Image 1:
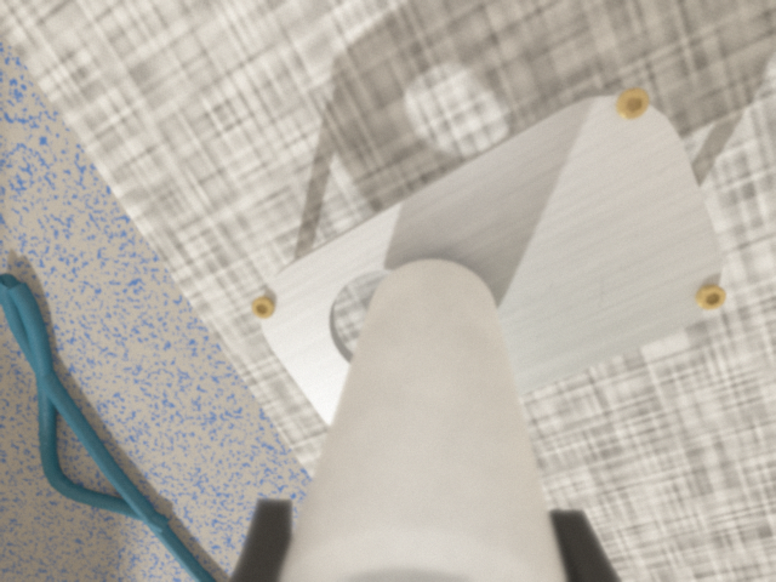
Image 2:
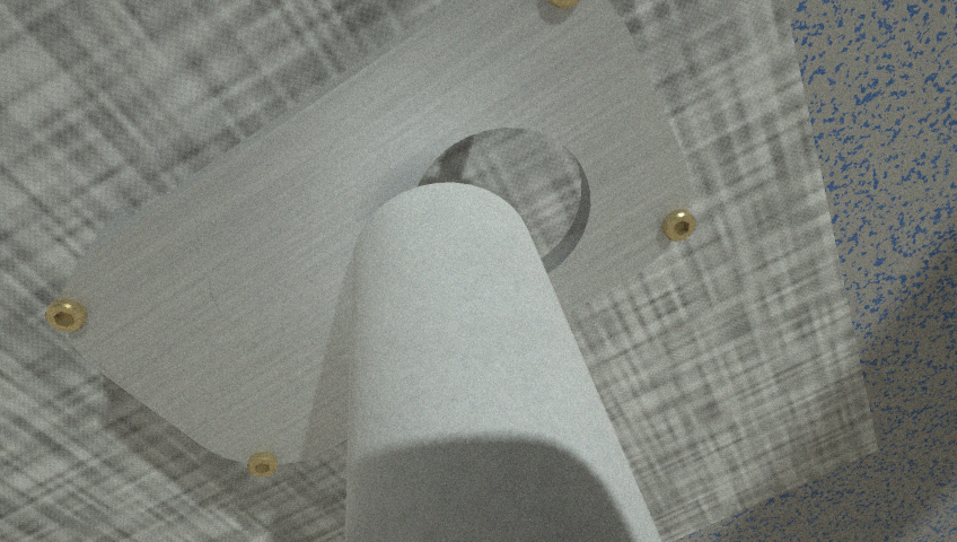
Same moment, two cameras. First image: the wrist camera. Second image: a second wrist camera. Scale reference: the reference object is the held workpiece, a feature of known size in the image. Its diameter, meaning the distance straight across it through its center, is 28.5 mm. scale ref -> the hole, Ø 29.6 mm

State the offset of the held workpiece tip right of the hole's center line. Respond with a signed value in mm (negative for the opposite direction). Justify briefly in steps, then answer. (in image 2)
Tip at (443, 258), hole at (502, 215)
Gap along the axis ≈ 3.2 mm
Pushed straight in, it lands at (440, 248)
Its miss has a component of 68.3 px left
Scale that way ≈ 6.14 px/mm
Offset = 68.3 / 6.14 = 11.1 mm
Answer: -11.1
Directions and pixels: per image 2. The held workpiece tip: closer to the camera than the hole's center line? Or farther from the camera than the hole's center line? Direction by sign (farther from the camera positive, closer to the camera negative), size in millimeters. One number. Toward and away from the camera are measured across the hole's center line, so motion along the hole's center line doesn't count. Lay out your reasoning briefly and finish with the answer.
Image 2: tip at (443, 258), hole at (502, 215)
Image 1: tip at (432, 315), hole at (389, 327)
Let g be the gap along the axis, d the offset away from image 2's camera, and s the offset to the right in image 2
s ≈ -11.1 mm
In image 2 it looks 2.8 mm out along the axis: 0.5 g + 0.86 d + 0.09 s = 2.8
In image 1 it looks -5.0 mm out along the axis: 0.47 g - 0.79 d + 0.4 s = -5.0
Solving: g = 3.2 mm, d = 2.6 mm
Answer: +2.6
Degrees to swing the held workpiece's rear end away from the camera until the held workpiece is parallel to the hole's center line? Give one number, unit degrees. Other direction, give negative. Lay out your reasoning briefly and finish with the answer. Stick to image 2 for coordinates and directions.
Tip at (443, 258)
50 mm back along its center line: (495, 528)
If it were straight, that would be at (502, 528)
The difference has a component of 1.3 px closer to the camera
At about 6.35 px/mm, that's 1.3 / 6.35 = 0.2 mm
Its rear end leans asin(0.2 / 50) = 0° that way
Answer: 0
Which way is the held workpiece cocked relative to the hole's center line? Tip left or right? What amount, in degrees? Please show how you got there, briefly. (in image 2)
Tip at (443, 258)
50 mm back along its center line: (495, 528)
If it were straight, that would be at (502, 528)
The difference has a component of 6.6 px left
At about 10.34 px/mm, that's 6.6 / 10.34 = 0.6 mm
Its rear end leans asin(0.6 / 50) = 1° that way, so its tip points right
Answer: Right, 1°
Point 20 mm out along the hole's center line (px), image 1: (378, 372)
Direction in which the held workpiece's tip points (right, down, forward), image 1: [0.10, -0.38, 0.92]
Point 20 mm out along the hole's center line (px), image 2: (529, 283)
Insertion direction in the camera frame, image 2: [-0.16, -0.54, 0.83]
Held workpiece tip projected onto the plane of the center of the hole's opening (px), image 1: (432, 309)
